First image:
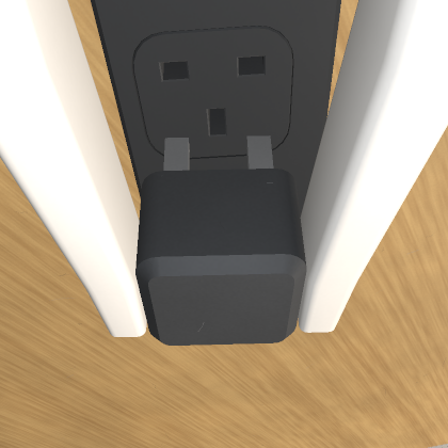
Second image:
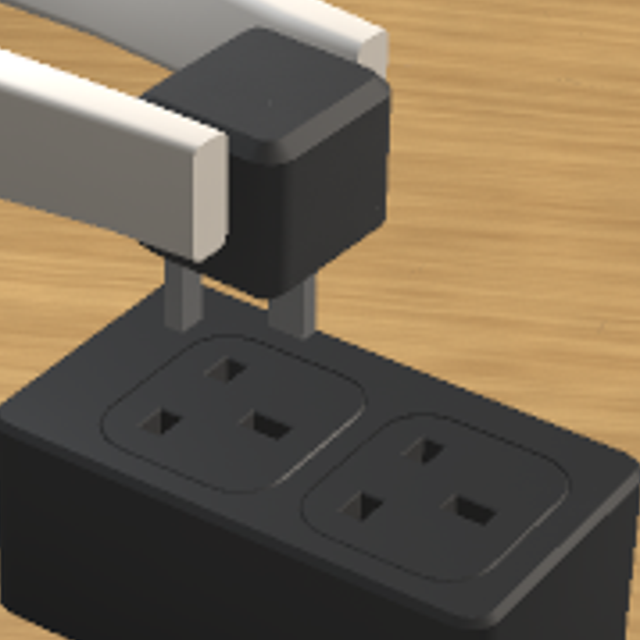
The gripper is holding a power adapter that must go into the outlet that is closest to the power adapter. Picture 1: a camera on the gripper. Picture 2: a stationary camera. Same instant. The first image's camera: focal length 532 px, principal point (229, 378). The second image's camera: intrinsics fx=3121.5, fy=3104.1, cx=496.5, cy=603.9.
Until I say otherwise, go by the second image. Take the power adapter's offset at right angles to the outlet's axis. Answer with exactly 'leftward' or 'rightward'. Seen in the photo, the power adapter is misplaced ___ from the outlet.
rightward
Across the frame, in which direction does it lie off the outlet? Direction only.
right
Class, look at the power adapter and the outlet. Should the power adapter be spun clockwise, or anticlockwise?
anticlockwise
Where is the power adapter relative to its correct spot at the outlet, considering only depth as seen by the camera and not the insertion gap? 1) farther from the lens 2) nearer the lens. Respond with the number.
2
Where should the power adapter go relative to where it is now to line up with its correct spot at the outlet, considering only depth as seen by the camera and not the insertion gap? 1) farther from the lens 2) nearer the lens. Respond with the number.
1
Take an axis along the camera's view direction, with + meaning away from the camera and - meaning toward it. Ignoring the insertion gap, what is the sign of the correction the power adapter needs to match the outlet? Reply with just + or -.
+
